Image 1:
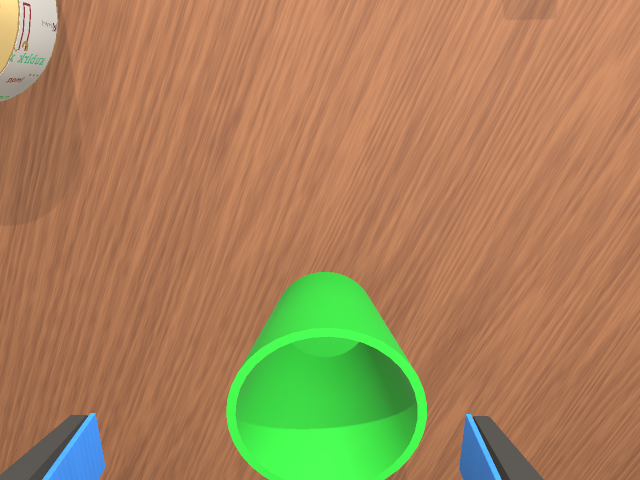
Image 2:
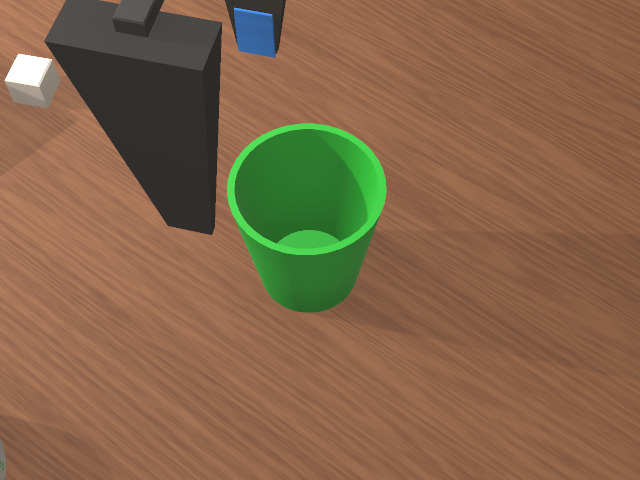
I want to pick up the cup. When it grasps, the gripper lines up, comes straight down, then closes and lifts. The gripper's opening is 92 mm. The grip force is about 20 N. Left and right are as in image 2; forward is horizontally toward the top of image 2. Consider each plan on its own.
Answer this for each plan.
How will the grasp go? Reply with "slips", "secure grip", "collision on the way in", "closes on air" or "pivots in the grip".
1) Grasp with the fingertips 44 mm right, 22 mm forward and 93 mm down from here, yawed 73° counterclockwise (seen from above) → secure grip
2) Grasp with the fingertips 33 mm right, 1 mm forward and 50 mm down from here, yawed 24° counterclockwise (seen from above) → secure grip
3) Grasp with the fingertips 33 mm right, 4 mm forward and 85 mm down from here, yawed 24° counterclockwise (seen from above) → secure grip
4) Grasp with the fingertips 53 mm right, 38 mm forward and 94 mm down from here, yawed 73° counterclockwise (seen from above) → slips
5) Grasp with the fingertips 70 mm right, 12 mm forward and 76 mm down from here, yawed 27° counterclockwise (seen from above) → slips
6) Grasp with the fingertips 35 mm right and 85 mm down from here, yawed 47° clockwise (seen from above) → secure grip
